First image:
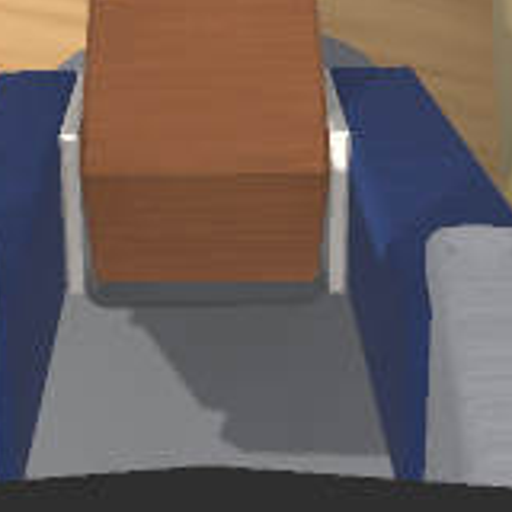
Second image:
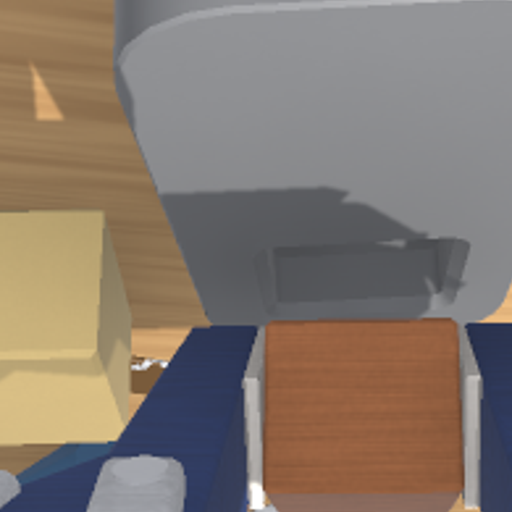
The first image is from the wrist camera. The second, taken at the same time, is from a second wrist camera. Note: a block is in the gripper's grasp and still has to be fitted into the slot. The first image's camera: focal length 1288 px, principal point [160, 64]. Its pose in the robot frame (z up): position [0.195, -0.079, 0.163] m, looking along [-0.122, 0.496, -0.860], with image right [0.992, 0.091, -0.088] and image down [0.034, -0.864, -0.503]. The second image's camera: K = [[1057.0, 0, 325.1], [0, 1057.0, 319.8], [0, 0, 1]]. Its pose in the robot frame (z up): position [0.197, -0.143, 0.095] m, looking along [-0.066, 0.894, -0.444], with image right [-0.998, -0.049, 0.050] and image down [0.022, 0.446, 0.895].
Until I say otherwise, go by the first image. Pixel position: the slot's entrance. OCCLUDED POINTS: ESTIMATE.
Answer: [205, 200]
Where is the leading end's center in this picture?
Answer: [204, 191]
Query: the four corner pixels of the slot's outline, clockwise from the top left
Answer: [107, 118], [305, 113], [314, 291], [95, 295]
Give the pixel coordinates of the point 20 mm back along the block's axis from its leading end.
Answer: [203, 72]
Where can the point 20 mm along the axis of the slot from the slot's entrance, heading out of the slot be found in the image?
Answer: [193, 95]
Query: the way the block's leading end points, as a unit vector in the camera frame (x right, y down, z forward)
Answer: [0.03, 0.64, 0.77]
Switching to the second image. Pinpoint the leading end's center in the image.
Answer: [361, 344]
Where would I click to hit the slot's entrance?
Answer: [360, 281]
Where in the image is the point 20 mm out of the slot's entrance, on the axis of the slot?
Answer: [370, 427]
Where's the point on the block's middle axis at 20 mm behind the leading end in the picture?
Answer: [363, 503]
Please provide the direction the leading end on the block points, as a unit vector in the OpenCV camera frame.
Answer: [0.00, -0.96, 0.29]
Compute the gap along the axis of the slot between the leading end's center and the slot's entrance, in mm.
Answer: 10.4 mm
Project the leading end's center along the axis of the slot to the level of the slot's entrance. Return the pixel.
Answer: [356, 267]
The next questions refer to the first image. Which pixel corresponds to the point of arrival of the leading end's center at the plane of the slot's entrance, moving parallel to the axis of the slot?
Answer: [210, 241]
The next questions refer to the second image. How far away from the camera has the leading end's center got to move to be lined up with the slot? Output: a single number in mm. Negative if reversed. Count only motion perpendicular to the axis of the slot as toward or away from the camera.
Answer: 5.5
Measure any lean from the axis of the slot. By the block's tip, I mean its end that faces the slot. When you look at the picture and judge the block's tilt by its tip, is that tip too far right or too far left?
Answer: The tip is too far right.
